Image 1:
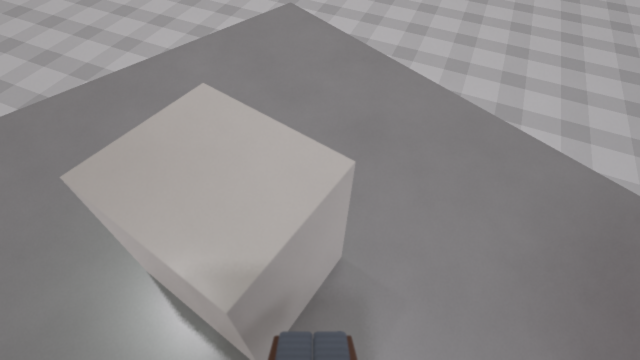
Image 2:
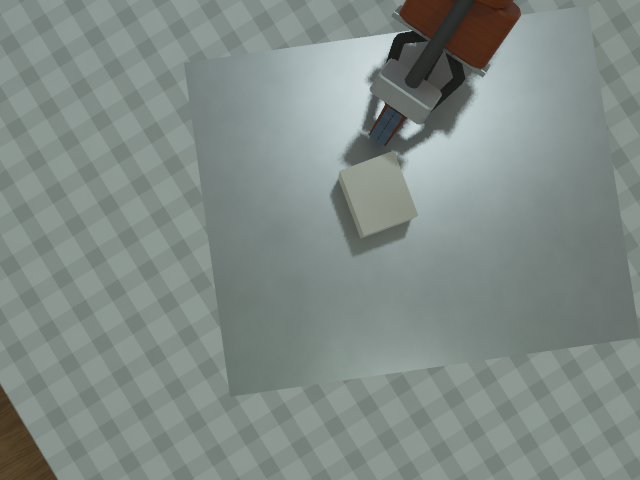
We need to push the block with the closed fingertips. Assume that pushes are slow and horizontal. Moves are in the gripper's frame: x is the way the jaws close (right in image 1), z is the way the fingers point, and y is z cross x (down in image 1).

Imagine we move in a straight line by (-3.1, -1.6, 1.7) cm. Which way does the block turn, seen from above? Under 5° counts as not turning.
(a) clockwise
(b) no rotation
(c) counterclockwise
a
